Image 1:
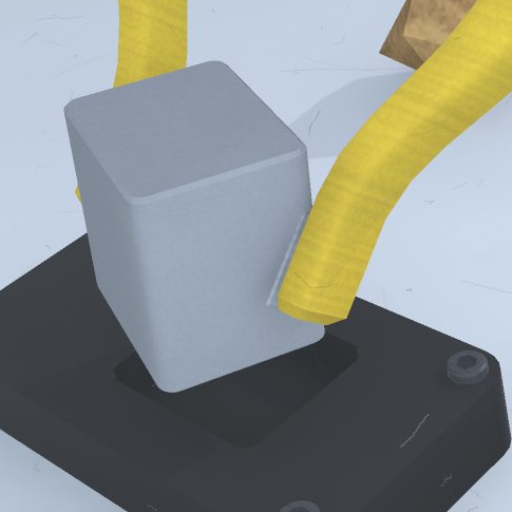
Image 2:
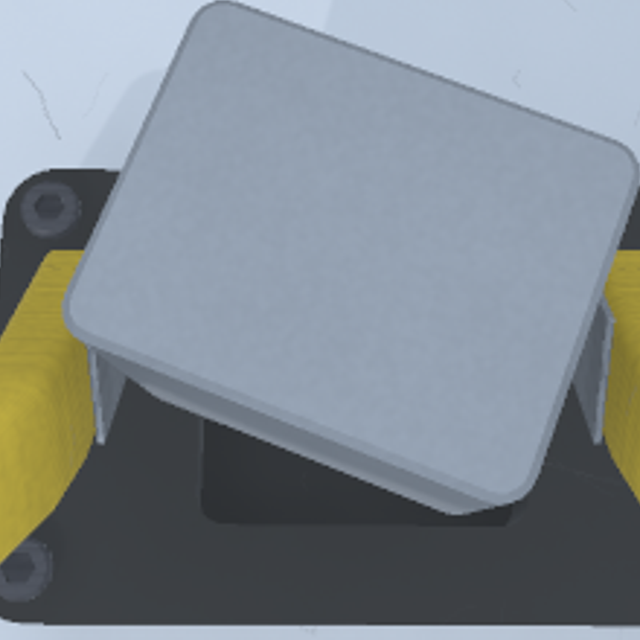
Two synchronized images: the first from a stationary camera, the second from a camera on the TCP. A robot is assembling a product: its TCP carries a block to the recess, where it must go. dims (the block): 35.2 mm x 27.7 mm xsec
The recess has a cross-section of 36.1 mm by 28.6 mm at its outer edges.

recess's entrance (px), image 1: (234, 362)
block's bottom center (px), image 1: (207, 309)
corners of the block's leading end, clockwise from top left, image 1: (98, 282), (242, 235), (324, 339), (167, 396)
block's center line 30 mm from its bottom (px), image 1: (184, 151)
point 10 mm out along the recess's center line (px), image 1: (221, 316)
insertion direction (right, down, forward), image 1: [0.18, 0.85, 0.50]
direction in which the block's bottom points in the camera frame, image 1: [0.08, 0.86, 0.50]
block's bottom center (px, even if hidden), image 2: (353, 325)
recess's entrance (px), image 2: (364, 393)
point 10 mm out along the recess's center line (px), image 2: (372, 374)
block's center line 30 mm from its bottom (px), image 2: (355, 253)
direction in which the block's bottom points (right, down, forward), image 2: [0.00, 0.23, 0.97]
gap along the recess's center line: 15.0 mm
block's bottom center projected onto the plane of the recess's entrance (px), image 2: (343, 359)
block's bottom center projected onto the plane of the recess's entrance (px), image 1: (227, 380)
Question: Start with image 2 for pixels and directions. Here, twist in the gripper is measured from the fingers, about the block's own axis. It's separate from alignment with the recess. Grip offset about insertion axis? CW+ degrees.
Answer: +21.5°
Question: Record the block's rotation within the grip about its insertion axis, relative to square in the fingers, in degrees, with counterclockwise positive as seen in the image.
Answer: -21.5°
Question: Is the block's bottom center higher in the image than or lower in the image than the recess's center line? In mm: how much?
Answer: higher, 3.9 mm
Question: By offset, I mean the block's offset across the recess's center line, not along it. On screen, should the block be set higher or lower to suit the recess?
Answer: lower
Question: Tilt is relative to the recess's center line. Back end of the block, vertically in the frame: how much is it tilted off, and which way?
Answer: 4.3°, down
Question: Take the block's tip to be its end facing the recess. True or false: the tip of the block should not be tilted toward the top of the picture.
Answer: True
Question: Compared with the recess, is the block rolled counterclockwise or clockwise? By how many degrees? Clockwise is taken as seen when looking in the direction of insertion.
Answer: clockwise, 21.2°
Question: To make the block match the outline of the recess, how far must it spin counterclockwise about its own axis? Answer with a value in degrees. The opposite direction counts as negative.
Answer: 21.2
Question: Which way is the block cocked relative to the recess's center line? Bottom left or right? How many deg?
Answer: right, 4.0°
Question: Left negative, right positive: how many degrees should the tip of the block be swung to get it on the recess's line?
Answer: -4.0°
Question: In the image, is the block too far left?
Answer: Yes
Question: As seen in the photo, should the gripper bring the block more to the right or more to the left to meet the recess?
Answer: It should bring it more to the right.
